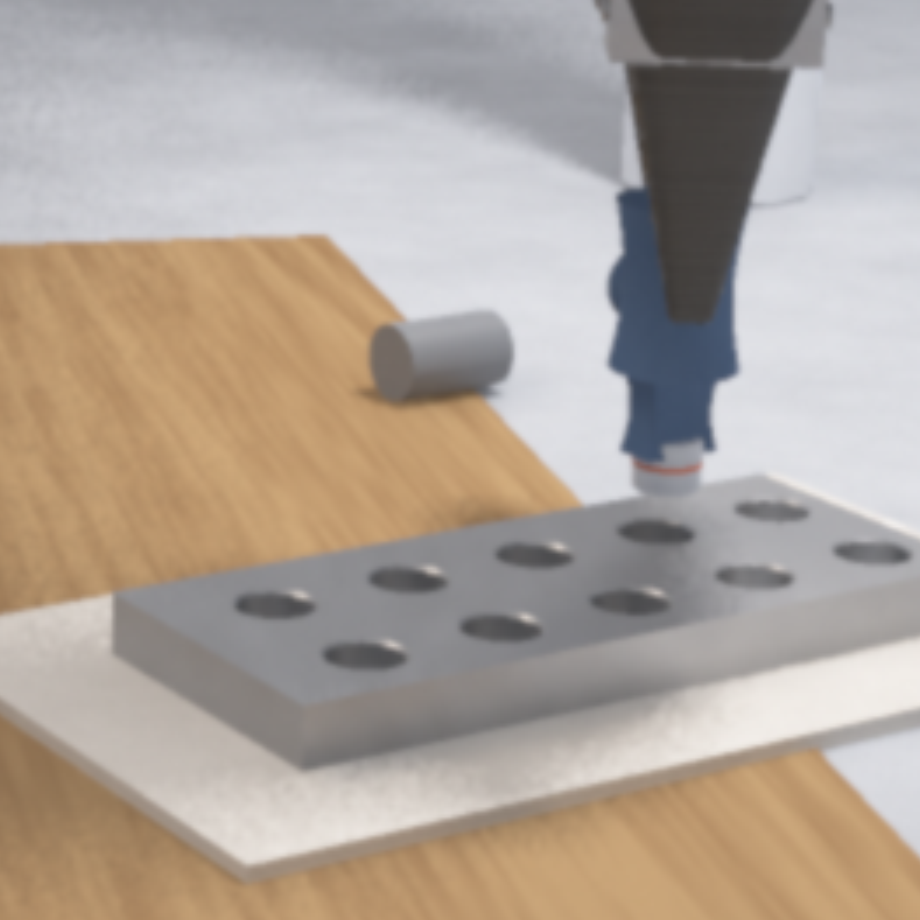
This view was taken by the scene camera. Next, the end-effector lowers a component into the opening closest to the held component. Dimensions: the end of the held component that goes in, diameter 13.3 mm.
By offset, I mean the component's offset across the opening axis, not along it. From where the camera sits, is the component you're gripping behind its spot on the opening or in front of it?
Behind
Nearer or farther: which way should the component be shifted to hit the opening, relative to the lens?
Nearer
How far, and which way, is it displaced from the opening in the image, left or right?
1.3 mm right
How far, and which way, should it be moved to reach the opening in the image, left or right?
1.3 mm left
